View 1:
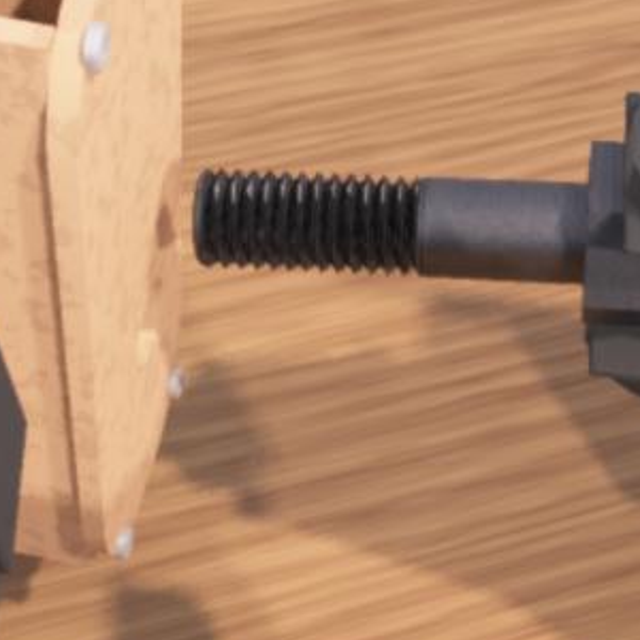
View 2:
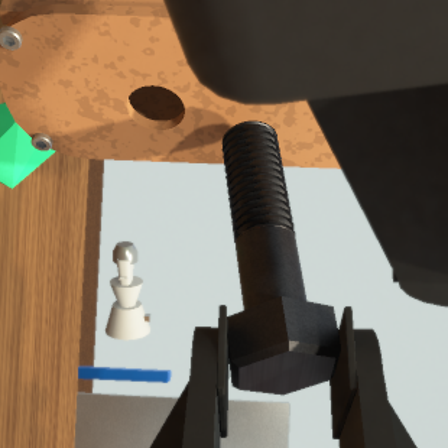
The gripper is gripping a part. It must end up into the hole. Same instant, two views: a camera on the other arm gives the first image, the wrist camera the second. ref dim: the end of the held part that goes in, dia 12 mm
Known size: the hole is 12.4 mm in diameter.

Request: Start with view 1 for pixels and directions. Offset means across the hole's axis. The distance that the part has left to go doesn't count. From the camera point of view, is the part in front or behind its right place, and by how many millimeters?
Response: In front, 14.5 mm
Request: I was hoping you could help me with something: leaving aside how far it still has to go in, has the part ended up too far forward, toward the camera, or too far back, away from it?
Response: forward
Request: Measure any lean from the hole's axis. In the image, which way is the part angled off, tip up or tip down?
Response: Tip down
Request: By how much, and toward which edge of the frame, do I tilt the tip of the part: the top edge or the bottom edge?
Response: 8° toward the top edge
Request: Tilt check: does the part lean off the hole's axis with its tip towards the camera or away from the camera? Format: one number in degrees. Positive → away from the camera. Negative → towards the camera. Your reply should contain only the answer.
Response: 5
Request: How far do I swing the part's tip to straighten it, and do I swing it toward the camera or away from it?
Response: 5°, toward the camera
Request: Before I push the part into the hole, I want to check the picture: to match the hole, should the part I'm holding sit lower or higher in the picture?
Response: lower
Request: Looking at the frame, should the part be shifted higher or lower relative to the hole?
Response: Lower
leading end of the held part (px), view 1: (202, 217)
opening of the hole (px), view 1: (149, 323)
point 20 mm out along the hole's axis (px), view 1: (302, 354)
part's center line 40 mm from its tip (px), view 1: (546, 232)
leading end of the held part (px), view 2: (249, 139)
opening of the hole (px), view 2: (155, 108)
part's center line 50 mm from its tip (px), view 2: (282, 354)
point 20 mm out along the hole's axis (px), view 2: (144, 179)
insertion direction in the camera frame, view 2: [0.05, -0.84, 0.54]
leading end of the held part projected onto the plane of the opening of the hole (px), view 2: (250, 117)
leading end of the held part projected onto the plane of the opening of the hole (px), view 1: (150, 207)
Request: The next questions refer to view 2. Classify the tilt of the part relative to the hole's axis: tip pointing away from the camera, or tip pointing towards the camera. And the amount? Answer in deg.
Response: towards, 2 degrees
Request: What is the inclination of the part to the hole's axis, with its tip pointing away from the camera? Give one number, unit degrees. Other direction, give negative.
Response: -2
